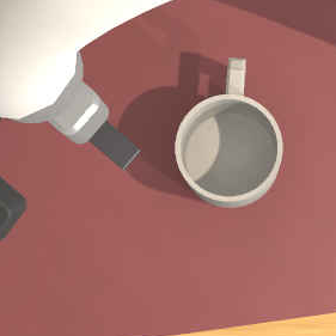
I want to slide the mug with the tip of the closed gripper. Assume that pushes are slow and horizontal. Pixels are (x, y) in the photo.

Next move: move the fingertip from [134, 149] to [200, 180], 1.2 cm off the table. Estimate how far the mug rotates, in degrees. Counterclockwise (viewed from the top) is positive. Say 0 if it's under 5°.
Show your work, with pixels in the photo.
In the photo, it goes mostly right.
The center of mass is at [230, 145].
The push's line passes below the center of mass.
Pushing right, below the center of mass, turns it counterclockwise.
Answer: 32
